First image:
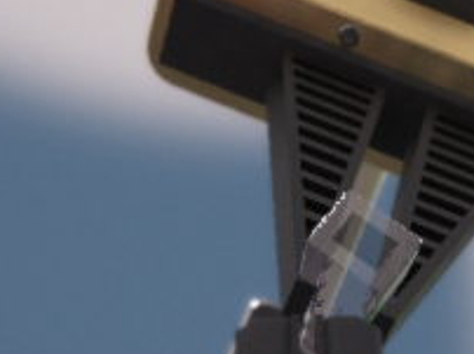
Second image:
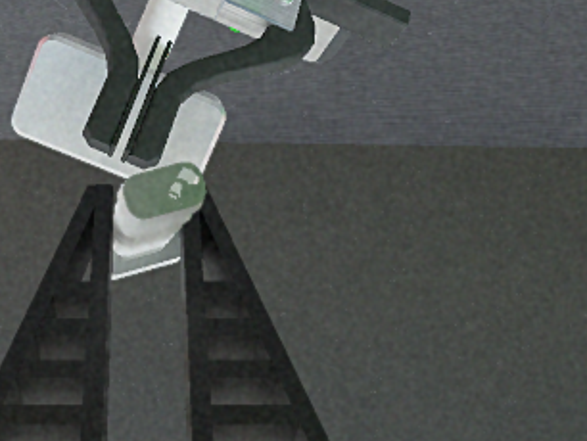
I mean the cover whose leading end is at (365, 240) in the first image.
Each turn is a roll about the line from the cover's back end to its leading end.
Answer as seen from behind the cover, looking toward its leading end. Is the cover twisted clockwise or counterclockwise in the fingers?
Counterclockwise

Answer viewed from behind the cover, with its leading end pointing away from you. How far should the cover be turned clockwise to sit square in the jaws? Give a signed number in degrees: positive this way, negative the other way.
+16
